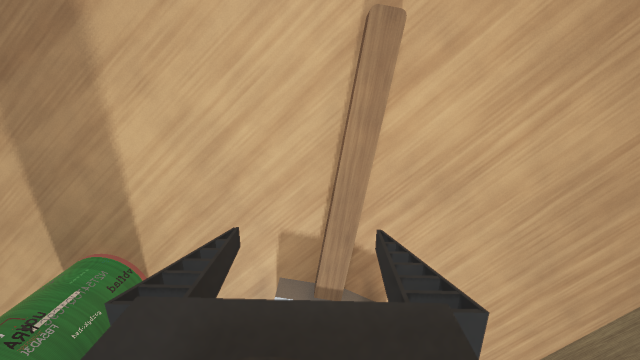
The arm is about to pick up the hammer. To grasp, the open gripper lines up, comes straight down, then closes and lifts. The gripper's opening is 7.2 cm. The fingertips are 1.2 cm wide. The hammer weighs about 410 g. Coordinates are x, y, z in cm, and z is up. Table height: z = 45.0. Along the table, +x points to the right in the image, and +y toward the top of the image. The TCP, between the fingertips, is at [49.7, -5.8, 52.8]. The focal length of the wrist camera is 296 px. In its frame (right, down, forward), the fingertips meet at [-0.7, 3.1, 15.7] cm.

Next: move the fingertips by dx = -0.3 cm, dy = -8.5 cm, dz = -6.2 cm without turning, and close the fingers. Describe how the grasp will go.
It's held firmly, and lifts cleanly.

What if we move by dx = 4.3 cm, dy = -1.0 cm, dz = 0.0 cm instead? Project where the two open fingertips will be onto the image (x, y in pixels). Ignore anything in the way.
[320, 255] and [455, 257]

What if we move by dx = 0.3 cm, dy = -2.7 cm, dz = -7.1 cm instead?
[272, 222] and [364, 224]

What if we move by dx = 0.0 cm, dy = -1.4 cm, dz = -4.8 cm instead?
[261, 221] and [364, 222]

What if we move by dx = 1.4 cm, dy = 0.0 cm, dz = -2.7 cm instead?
[274, 215] and [392, 217]
